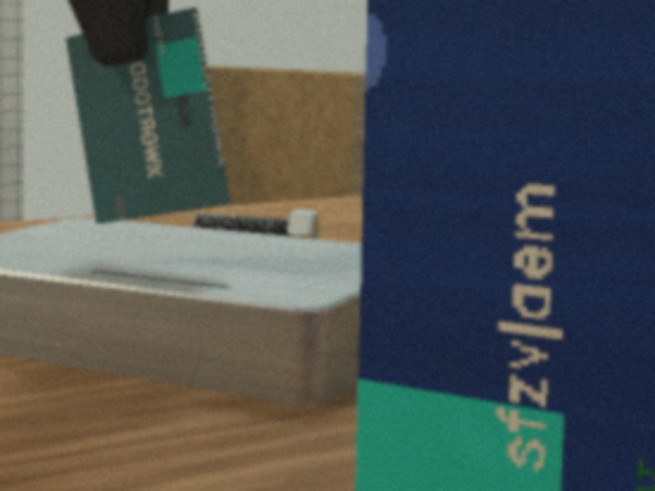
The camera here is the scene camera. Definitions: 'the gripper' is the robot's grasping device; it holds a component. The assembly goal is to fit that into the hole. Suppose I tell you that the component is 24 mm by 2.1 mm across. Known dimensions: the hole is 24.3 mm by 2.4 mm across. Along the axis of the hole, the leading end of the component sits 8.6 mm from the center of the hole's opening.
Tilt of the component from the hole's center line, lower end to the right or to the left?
right
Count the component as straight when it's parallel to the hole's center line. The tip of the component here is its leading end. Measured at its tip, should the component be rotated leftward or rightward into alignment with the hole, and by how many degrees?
Leftward, 10.1°
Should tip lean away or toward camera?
away
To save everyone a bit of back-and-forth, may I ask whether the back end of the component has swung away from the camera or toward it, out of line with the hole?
Away
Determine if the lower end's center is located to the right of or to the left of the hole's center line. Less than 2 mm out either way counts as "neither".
neither
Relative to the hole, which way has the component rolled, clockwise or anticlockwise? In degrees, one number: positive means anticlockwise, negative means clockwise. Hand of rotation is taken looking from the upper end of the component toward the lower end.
1.7
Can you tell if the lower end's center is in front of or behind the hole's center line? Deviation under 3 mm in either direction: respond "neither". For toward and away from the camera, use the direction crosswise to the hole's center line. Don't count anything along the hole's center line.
behind
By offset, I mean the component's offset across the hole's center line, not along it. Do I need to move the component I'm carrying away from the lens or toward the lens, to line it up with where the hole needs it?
I need to move it toward the lens.
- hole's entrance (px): (159, 278)
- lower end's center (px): (161, 214)
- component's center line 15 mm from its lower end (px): (146, 124)
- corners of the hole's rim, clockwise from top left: (89, 272), (96, 269), (233, 286), (226, 288)
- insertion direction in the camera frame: [0.00, 1.00, 0.09]
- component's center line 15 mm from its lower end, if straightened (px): (162, 123)
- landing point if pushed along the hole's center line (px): (161, 266)
